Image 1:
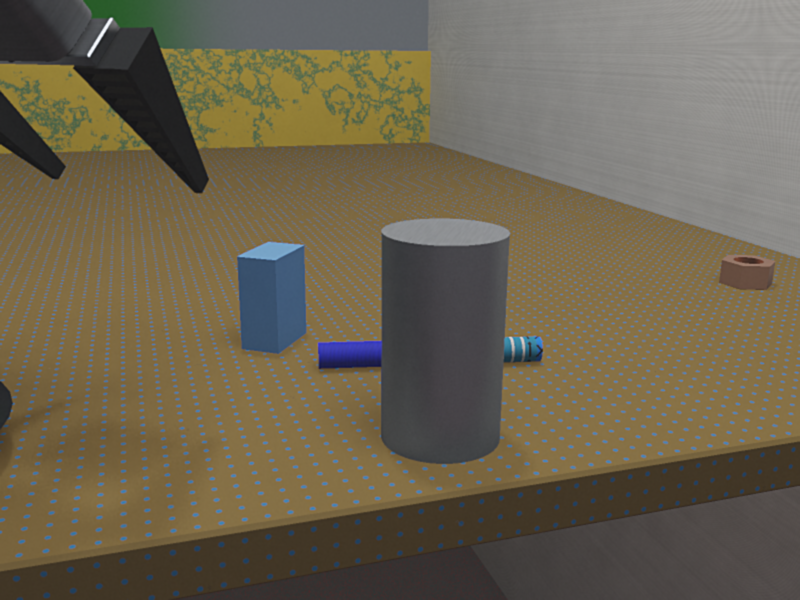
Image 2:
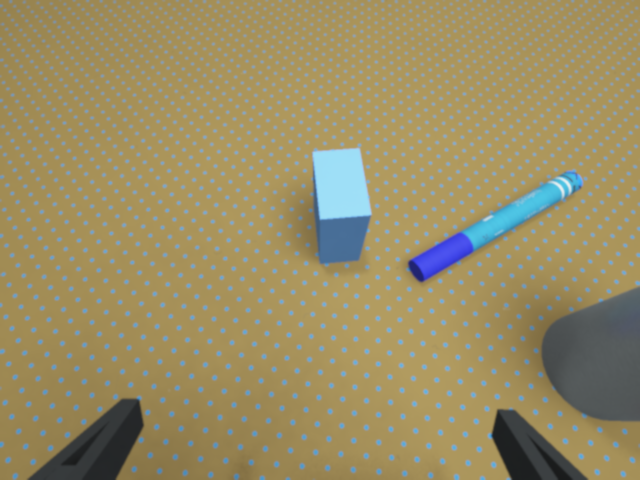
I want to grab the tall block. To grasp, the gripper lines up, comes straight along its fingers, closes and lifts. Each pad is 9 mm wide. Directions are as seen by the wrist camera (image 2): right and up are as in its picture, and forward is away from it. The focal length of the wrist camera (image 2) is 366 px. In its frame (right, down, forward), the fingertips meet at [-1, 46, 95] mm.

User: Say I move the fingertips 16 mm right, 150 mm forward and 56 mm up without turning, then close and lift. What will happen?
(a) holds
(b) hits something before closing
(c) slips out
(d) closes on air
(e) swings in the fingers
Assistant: a

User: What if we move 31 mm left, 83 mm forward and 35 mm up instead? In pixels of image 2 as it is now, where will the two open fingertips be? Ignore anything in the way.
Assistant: [160, 260] and [347, 265]
